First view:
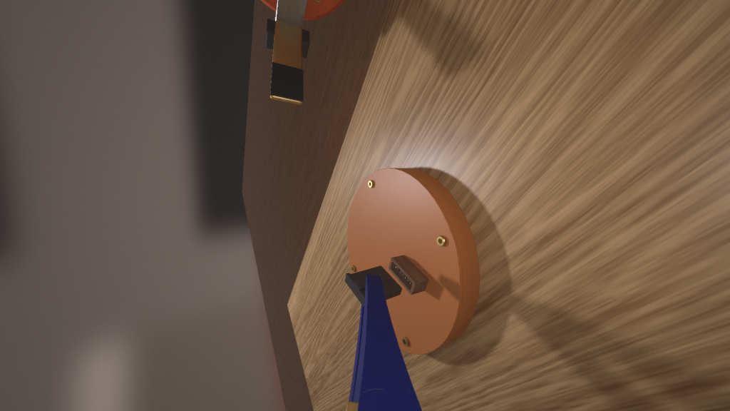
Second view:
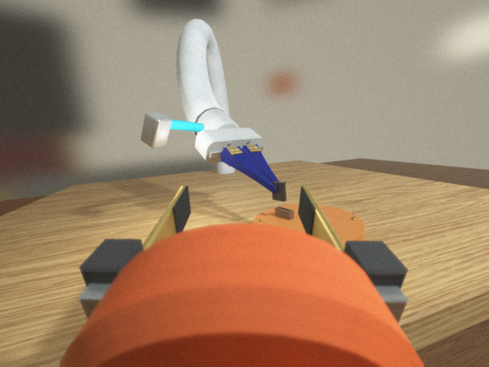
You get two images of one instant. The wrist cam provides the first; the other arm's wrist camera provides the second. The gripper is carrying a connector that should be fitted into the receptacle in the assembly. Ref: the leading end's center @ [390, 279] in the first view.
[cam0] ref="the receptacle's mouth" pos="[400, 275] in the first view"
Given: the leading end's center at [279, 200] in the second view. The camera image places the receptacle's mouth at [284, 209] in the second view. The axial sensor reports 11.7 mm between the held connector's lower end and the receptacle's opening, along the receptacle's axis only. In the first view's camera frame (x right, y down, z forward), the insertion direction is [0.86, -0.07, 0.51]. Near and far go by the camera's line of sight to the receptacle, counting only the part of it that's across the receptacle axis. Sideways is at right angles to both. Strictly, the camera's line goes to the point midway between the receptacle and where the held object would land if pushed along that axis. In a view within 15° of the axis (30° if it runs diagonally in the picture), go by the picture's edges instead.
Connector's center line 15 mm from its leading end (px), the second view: [278, 188]

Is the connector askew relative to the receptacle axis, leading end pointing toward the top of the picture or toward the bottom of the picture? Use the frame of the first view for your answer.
Up
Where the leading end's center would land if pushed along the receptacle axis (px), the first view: [406, 275]
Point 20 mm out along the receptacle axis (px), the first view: [373, 282]
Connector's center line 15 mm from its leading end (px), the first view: [369, 286]

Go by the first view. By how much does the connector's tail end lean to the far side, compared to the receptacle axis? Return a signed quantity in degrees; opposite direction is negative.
-2
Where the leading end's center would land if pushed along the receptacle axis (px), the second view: [279, 209]
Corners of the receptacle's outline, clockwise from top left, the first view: [392, 261], [412, 283], [410, 290], [390, 268]

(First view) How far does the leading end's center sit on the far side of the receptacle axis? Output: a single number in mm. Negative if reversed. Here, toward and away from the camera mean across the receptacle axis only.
-5
